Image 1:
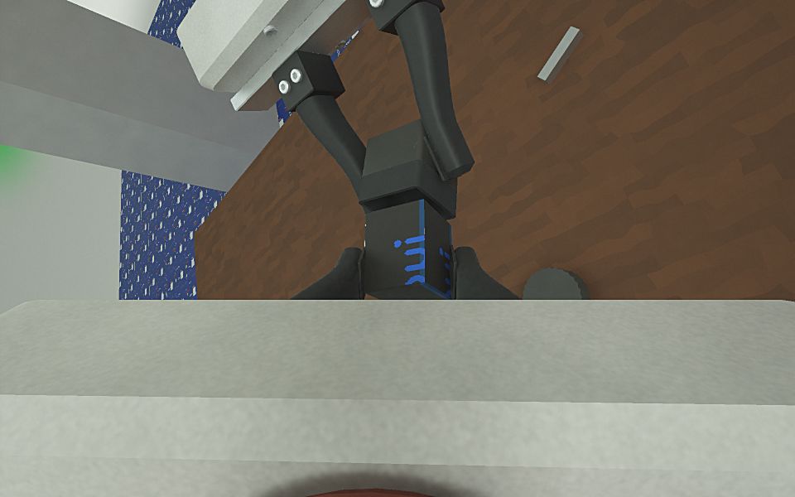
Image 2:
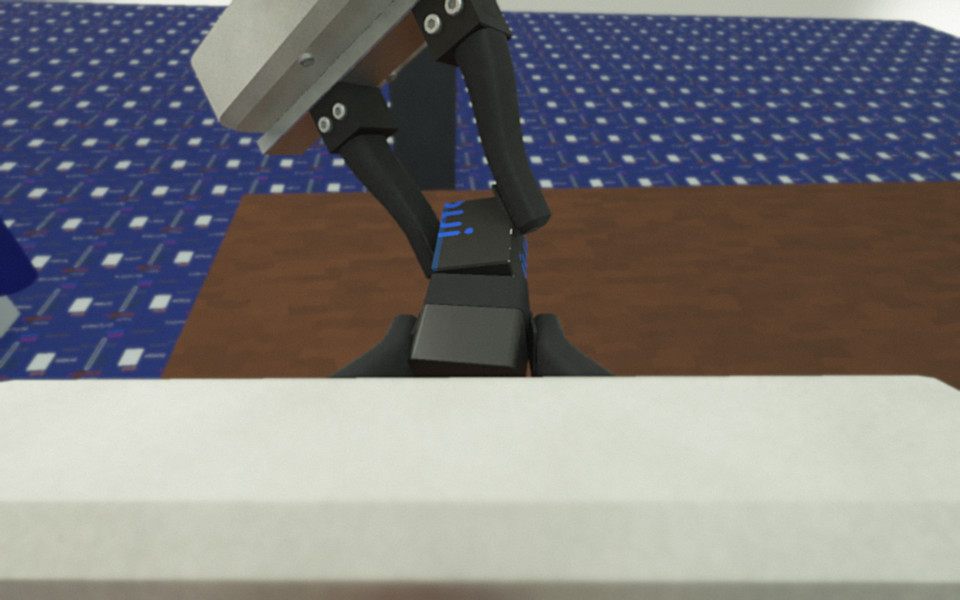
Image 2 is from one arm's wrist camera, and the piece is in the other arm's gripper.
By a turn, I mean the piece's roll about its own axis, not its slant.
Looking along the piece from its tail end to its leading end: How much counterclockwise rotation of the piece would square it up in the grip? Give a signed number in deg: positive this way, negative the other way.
-26.4
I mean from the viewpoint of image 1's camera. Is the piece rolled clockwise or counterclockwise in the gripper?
counterclockwise
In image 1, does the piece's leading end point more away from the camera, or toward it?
away
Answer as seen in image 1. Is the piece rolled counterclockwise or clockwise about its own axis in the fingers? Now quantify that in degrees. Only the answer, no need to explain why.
26.4° counterclockwise
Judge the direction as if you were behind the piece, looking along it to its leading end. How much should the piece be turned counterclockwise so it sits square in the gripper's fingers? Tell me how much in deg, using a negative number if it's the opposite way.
-26.4
